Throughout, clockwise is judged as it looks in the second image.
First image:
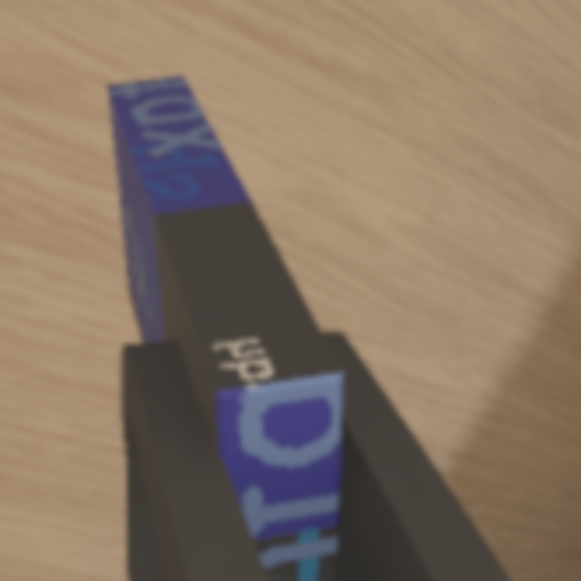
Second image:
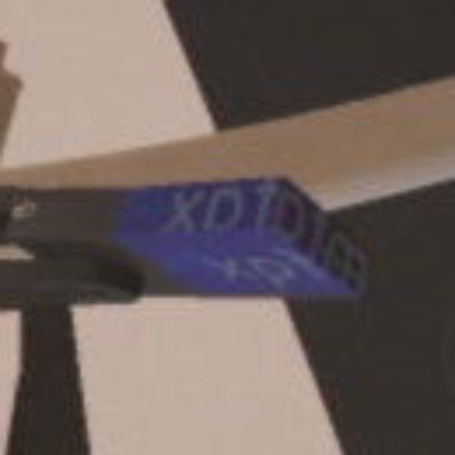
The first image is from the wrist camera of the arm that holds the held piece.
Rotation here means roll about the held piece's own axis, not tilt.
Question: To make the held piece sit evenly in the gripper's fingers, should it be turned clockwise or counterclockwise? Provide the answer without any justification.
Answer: Counterclockwise
